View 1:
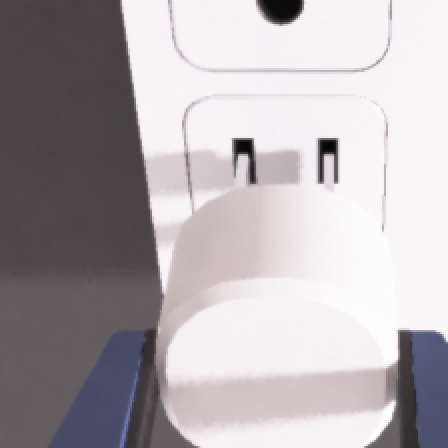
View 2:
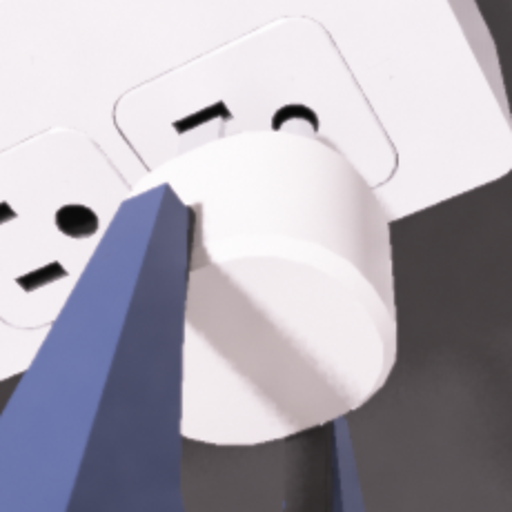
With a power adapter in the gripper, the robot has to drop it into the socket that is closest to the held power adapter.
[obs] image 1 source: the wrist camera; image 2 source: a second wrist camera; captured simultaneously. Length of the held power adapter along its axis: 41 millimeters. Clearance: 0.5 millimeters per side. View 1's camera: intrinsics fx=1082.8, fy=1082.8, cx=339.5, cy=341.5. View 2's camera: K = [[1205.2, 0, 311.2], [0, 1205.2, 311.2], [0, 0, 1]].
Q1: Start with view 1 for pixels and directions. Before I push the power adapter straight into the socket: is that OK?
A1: Yes. It's lined up and straight, so push it straight in.
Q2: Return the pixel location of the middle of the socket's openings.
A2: [287, 189]
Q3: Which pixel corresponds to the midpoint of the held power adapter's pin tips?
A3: [288, 200]
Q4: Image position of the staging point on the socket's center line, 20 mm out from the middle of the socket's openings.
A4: [282, 270]
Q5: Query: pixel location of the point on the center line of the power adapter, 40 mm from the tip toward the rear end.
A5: [277, 383]
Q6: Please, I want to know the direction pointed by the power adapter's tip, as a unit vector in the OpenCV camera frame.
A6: [0.00, -0.67, 0.74]
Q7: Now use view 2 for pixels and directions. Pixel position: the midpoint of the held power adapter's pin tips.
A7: [259, 148]
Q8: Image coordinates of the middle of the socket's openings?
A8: [257, 140]
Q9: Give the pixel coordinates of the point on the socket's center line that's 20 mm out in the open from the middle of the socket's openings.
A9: [252, 230]
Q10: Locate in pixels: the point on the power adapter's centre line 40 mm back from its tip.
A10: [247, 350]
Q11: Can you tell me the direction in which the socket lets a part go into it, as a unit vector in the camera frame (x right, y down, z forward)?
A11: [0.00, -0.67, 0.74]
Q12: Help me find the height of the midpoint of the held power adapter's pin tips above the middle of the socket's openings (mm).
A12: 2.3 mm
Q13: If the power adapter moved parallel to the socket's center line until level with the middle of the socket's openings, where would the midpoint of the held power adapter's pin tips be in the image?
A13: [259, 138]
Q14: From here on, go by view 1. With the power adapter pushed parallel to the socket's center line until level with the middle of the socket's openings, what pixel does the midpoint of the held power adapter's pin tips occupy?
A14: [288, 191]
